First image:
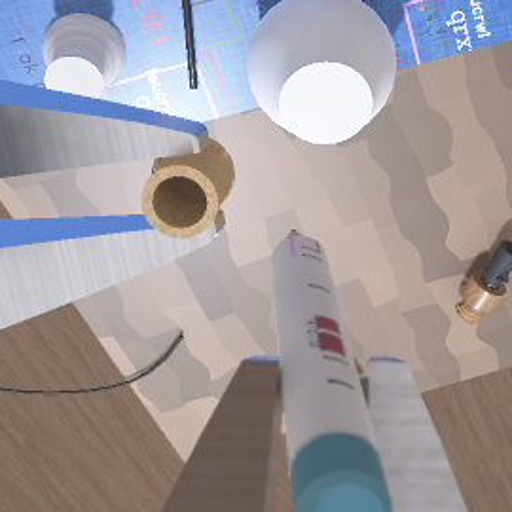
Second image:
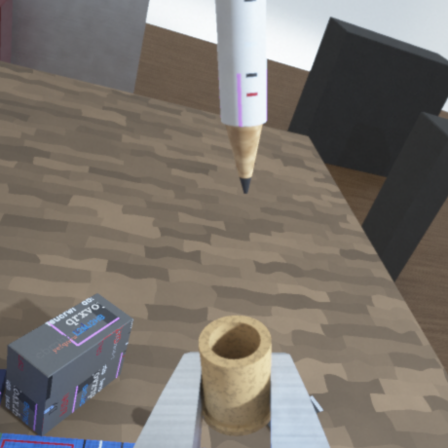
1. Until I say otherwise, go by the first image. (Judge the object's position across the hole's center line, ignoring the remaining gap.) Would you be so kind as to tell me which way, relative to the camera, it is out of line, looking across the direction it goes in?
Toward the camera

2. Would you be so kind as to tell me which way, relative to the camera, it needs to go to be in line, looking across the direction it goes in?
Away from the camera

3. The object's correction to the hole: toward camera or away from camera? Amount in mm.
Away from camera, 9.9 mm.

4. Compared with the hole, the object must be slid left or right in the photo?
Left

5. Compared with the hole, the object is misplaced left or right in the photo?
Right

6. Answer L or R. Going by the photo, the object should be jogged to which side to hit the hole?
L

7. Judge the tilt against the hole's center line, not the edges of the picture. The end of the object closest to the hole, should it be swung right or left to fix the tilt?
It should be swung right.

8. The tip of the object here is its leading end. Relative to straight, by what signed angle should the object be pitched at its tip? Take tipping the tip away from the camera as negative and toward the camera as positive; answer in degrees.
+3°
